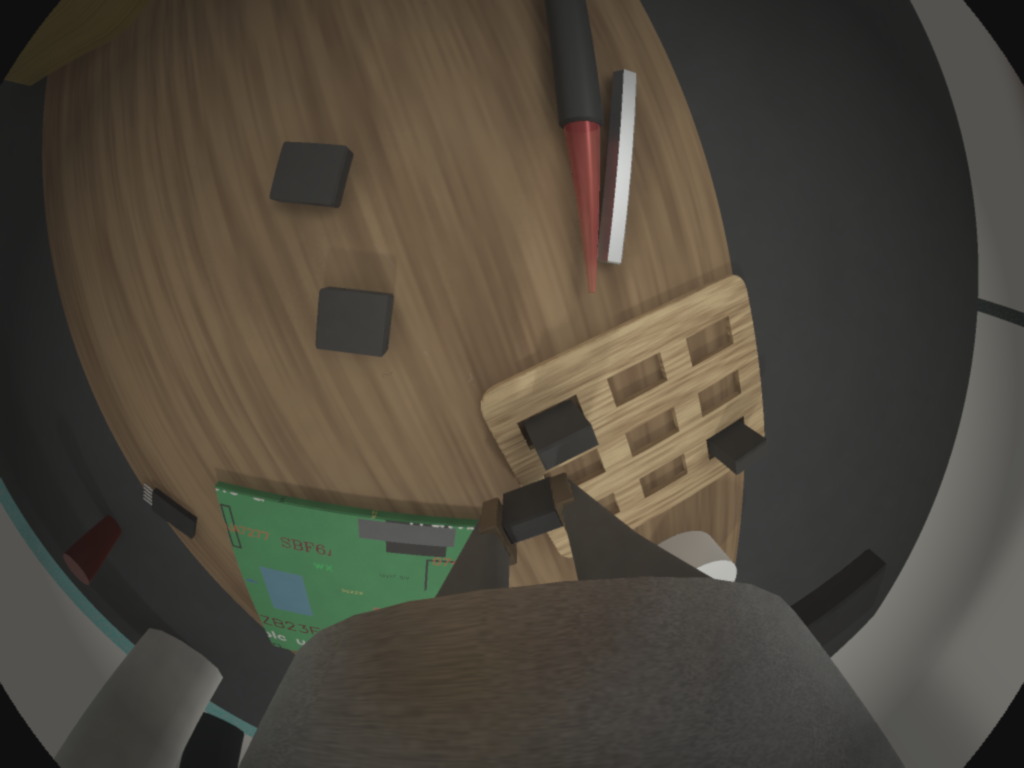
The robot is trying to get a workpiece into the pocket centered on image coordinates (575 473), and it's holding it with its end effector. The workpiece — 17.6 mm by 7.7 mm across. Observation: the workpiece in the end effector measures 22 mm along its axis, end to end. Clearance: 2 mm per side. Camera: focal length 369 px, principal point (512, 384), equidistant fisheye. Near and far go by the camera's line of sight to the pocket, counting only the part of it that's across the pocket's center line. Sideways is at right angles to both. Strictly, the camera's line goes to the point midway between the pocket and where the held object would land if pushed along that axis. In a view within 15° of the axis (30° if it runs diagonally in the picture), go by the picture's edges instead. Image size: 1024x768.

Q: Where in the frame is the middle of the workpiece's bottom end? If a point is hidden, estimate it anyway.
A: (530, 492)
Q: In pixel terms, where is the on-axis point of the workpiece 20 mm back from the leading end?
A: (533, 524)
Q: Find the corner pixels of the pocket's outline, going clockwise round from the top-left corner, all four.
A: (542, 475), (597, 448), (605, 471), (553, 497)
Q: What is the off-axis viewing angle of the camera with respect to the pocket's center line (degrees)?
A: 38°
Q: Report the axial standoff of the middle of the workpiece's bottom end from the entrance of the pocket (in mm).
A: 3 mm
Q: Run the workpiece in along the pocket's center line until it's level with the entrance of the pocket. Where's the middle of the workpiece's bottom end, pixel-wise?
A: (528, 487)
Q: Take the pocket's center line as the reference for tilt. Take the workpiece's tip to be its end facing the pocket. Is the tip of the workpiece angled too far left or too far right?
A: Too far right
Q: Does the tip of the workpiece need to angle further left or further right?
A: Further left
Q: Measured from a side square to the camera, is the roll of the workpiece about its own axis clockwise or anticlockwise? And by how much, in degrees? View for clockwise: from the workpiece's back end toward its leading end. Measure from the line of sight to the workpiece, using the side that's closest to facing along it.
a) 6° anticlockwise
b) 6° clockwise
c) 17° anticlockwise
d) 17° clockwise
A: c
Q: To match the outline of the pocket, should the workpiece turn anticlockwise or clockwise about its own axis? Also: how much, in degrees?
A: Anticlockwise, 2°
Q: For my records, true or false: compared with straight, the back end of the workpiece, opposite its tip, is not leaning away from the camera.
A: True
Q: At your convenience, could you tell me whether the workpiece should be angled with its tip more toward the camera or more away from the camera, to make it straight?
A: Toward
